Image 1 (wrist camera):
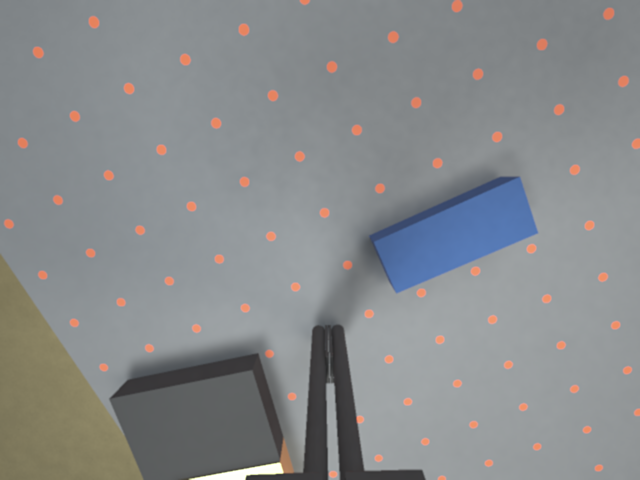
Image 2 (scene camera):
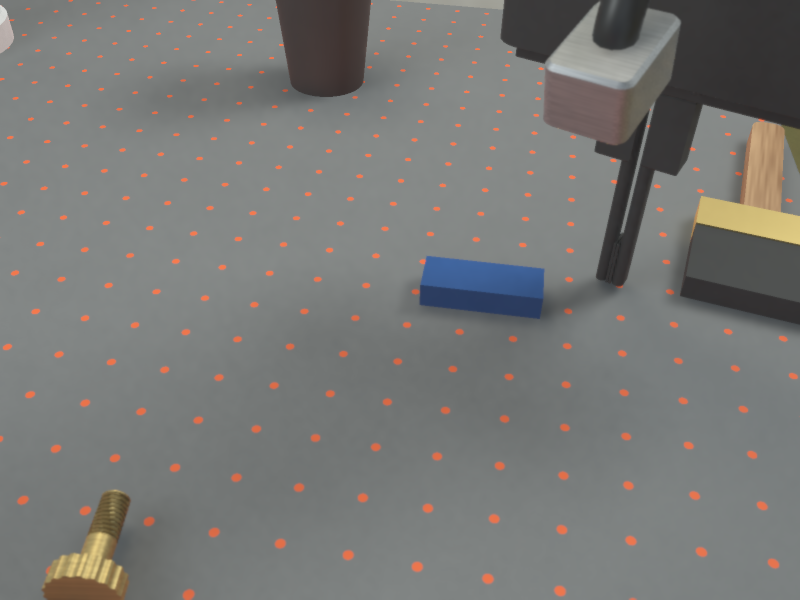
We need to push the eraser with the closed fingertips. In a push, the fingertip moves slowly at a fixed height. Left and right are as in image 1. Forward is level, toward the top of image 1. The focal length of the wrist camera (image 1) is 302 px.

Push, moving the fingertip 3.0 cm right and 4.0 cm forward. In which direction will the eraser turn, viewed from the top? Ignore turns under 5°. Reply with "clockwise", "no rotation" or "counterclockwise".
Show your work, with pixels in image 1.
The push goes from [328, 336] to [406, 242].
In image 1, it goes mostly up.
The center of mass is at [448, 234].
The push's line passes left of the center of mass.
Pushing up, left of the center of mass, turns it clockwise.
Answer: clockwise
